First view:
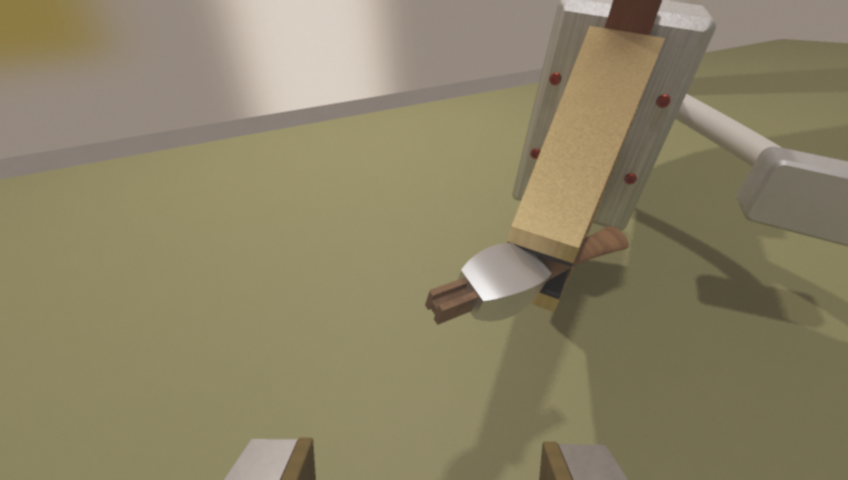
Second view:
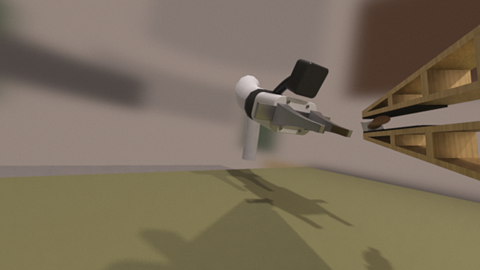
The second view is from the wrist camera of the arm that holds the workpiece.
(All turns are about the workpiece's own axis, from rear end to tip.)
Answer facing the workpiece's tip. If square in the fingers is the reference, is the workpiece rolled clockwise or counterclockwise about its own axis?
Clockwise
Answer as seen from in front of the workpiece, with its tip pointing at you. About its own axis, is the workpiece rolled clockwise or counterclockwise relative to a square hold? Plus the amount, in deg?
11 deg clockwise
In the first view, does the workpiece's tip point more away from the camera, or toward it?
Toward
